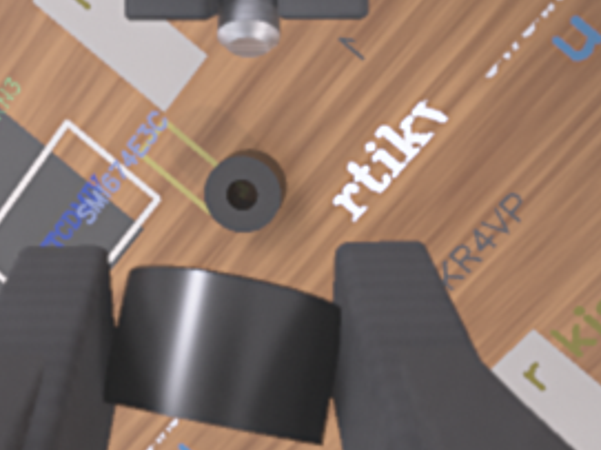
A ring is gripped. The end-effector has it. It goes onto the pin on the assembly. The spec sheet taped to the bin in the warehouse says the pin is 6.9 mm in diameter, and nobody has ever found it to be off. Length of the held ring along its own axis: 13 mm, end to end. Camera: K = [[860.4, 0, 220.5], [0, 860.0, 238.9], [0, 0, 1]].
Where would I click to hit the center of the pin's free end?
(248, 47)
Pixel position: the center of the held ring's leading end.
(236, 291)
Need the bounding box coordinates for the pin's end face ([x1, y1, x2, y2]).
[227, 37, 268, 57]
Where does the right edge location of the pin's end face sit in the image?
(268, 48)
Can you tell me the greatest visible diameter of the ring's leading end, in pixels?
221 px
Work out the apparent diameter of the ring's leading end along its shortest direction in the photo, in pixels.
31 px
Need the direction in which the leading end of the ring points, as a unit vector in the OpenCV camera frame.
[0.19, -0.96, 0.19]
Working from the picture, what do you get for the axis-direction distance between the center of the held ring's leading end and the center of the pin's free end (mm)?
28 mm
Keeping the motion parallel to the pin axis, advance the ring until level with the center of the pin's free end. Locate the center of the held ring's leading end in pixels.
(247, 44)
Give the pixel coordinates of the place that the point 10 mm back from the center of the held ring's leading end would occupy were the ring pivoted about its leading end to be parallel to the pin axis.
(232, 393)
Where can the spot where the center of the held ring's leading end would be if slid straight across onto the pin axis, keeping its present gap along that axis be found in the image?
(237, 293)
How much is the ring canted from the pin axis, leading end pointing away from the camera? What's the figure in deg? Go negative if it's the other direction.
-6
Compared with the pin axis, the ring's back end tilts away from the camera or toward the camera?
Away
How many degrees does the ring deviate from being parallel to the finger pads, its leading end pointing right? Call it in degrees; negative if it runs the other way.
12
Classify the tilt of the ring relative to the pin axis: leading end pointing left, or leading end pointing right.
Right
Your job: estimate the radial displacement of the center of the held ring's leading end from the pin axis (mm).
1 mm
